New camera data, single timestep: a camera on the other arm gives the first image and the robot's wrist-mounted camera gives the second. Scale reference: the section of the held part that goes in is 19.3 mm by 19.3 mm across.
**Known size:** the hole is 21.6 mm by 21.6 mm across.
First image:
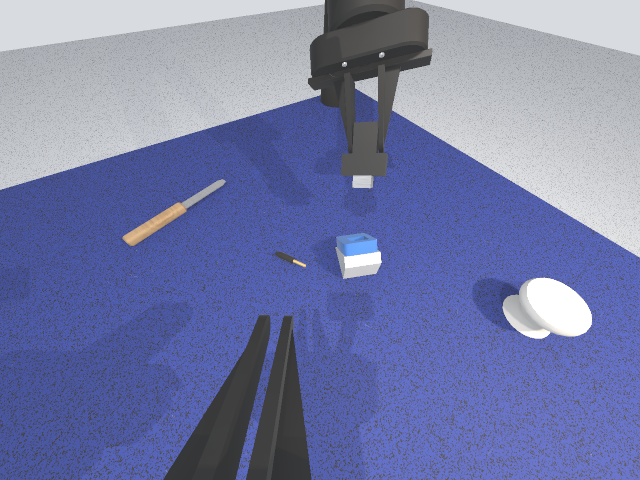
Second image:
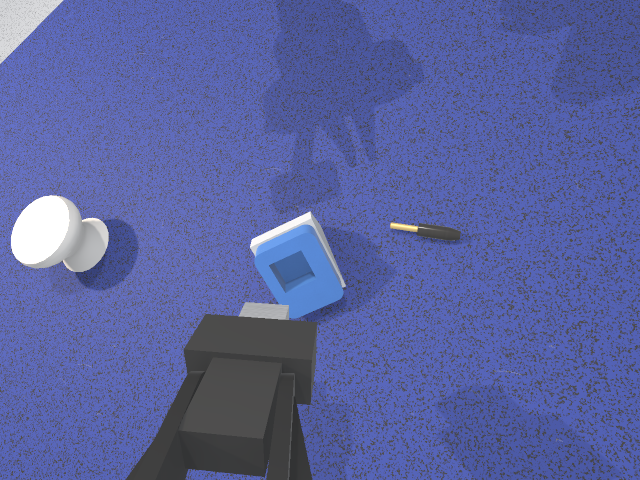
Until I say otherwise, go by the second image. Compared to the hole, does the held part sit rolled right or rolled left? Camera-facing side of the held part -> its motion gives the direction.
right
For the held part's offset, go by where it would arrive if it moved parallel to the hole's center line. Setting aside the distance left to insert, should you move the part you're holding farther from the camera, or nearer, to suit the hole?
Farther
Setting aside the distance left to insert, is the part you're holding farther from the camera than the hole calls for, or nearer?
Nearer
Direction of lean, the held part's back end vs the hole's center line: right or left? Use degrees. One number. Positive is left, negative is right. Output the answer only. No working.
8.6
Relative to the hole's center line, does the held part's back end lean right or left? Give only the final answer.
left
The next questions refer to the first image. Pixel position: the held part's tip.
(362, 187)
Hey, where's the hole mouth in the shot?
(357, 238)
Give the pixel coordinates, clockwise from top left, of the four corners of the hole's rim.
(347, 238), (363, 235), (369, 239), (351, 241)
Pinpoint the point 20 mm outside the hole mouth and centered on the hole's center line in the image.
(356, 222)
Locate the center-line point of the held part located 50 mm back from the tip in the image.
(366, 139)
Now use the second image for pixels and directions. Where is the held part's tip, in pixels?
(268, 321)
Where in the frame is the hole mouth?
(293, 272)
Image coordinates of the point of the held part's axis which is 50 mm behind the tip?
(236, 412)
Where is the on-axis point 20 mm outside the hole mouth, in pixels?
(293, 289)
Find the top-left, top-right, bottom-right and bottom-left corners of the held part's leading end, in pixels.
(246, 302), (288, 305), (288, 339), (249, 335)
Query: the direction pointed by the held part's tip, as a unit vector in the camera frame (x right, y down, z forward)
[0.09, -0.42, 0.90]
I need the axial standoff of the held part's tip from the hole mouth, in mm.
58.6 mm
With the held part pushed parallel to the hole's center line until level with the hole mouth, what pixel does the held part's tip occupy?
(273, 262)
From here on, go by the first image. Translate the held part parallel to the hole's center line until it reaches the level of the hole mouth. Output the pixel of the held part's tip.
(366, 239)
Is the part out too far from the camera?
No
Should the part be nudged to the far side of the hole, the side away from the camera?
Yes
